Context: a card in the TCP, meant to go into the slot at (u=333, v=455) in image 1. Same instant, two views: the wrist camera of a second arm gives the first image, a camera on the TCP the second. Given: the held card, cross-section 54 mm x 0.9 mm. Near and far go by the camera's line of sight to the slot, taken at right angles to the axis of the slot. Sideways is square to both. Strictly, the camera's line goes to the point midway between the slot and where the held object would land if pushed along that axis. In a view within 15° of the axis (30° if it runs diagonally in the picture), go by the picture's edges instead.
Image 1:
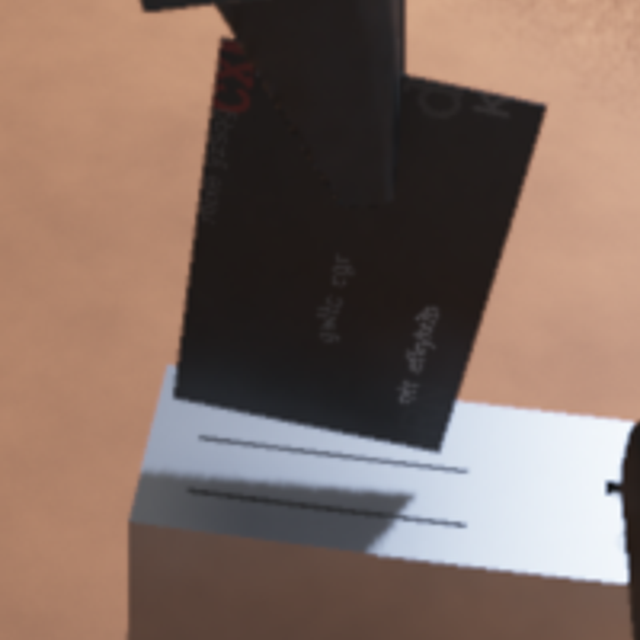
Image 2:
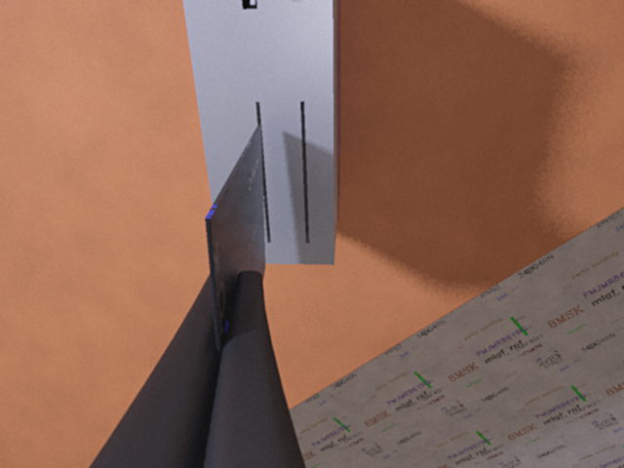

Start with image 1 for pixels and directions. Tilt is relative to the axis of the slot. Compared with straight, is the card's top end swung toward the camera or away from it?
The top end is swung toward the camera.
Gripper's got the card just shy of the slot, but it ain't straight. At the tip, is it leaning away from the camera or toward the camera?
Away
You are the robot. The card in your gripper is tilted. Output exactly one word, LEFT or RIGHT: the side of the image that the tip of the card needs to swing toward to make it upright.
RIGHT
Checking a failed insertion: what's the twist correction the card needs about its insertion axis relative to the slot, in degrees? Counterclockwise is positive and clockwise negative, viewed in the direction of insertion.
2°
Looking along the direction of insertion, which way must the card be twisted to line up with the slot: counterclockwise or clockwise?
counterclockwise
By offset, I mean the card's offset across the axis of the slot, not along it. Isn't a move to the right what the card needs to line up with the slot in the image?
Yes
